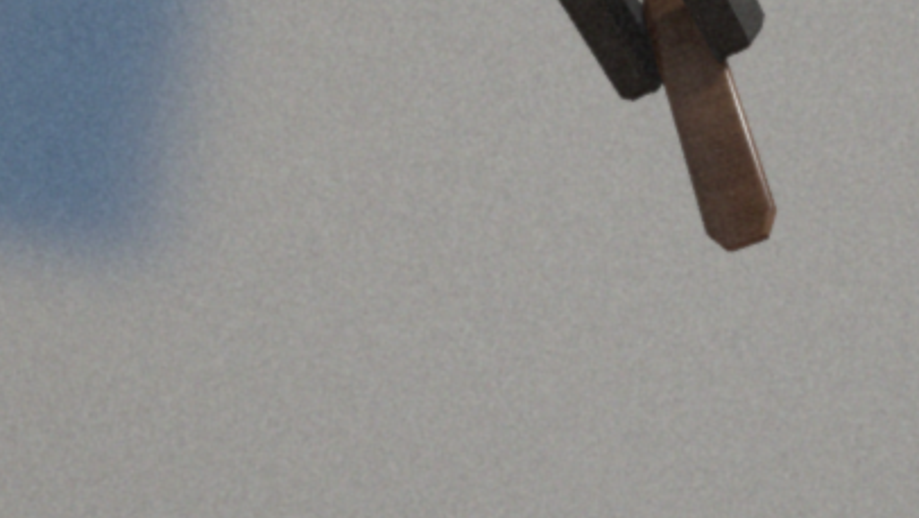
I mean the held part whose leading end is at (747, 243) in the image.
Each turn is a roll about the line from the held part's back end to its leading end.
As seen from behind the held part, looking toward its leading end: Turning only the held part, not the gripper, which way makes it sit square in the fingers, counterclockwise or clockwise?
clockwise

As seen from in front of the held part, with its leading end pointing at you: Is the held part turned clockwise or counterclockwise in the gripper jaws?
clockwise

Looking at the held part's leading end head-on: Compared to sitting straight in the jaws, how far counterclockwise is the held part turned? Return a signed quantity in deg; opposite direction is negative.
-16.5
